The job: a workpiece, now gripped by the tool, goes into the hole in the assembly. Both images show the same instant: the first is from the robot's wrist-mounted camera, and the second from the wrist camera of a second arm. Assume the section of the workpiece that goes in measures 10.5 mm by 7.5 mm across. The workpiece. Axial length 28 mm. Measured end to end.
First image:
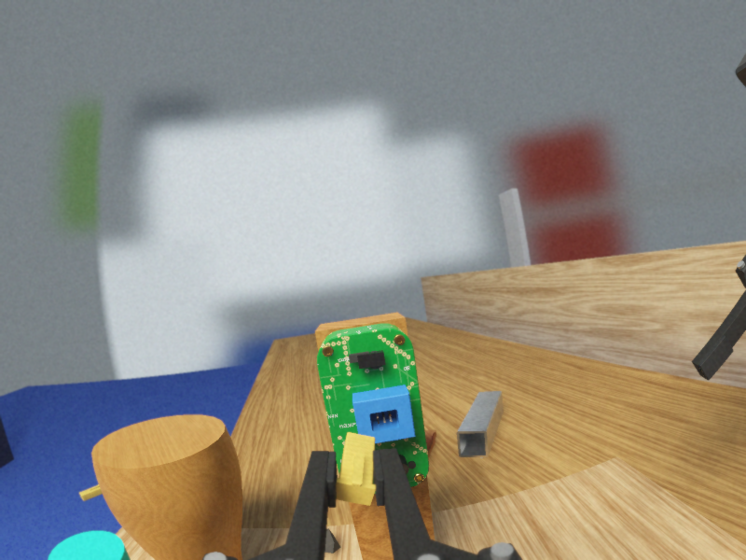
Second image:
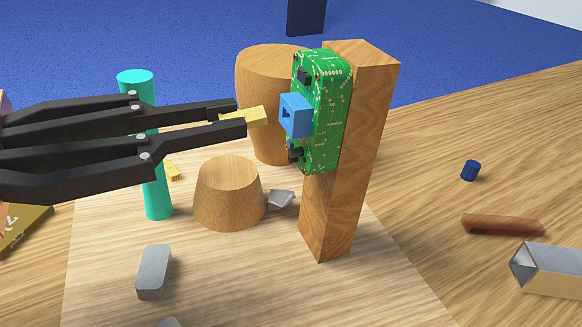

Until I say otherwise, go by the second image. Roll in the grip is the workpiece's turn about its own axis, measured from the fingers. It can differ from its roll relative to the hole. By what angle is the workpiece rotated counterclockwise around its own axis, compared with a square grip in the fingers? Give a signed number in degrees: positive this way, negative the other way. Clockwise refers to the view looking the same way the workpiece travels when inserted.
-12
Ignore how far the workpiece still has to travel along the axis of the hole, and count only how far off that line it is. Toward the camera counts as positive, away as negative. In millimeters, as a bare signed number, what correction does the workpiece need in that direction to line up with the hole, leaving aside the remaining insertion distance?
10.9
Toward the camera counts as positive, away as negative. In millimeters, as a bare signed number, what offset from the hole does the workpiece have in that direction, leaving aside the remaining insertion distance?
-10.9
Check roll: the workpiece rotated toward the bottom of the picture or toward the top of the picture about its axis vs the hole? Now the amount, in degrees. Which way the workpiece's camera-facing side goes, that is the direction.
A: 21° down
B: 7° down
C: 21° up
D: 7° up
A
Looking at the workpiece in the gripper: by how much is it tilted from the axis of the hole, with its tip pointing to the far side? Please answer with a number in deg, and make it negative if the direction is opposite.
-12
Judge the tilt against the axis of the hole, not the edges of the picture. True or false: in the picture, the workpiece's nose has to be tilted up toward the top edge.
False
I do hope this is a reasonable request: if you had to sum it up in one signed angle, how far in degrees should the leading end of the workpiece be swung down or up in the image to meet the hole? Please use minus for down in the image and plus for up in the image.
-6°
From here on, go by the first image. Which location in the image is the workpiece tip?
[359, 441]
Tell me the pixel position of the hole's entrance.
[384, 420]
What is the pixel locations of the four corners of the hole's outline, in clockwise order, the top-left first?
[369, 413], [397, 409], [399, 427], [372, 431]
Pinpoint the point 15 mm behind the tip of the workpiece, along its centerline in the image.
[356, 468]
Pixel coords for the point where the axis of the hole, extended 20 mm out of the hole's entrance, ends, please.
[389, 441]
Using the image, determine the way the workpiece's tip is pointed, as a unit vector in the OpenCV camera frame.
[0.03, -0.20, 0.98]
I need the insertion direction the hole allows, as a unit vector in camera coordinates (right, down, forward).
[-0.06, 0.02, 1.00]
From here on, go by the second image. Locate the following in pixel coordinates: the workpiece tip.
[265, 114]
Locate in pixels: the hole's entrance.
[285, 116]
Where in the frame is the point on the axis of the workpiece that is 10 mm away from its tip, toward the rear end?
[249, 118]
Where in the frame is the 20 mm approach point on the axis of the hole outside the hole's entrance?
[254, 120]
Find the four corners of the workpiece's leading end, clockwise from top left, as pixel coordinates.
[262, 104], [267, 117], [268, 124], [263, 111]
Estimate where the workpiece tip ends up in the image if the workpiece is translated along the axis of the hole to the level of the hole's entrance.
[279, 112]
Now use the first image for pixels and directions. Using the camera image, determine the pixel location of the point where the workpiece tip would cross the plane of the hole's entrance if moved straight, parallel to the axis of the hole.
[359, 432]
